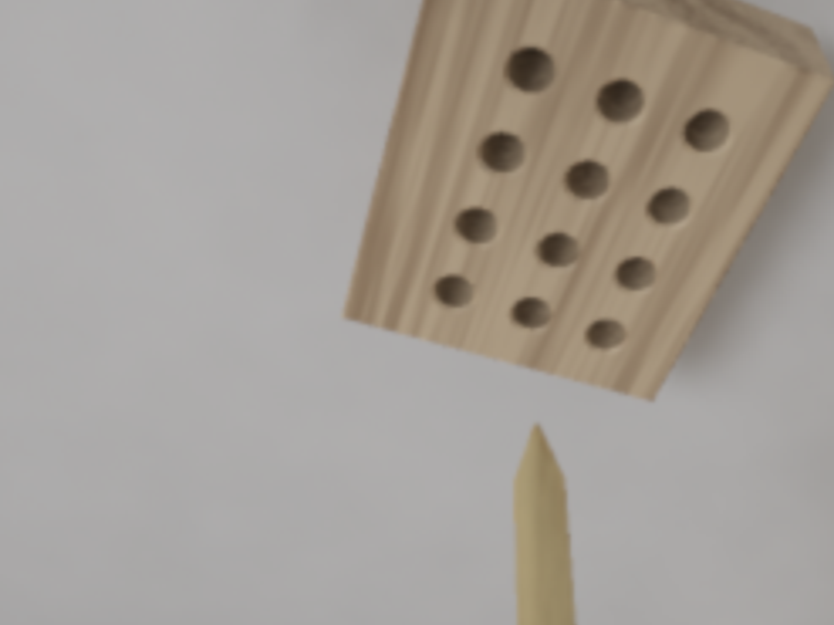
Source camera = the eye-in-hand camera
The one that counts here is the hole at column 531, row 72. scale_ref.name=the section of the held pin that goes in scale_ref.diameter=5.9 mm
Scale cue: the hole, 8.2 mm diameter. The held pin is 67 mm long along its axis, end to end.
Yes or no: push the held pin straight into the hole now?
No. Tilt the held pin's rear end 4 degrees left, pivoting on its tip. Shift the held pin 3.4 mm left and 8.8 mm closer to the camera. Then slide it straight in.
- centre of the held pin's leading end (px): [536, 425]
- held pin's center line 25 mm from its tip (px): [545, 606]
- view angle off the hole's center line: 24 degrees
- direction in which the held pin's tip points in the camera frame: [-0.07, -0.69, 0.72]
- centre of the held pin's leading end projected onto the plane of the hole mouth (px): [548, 121]
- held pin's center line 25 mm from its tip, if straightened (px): [529, 602]
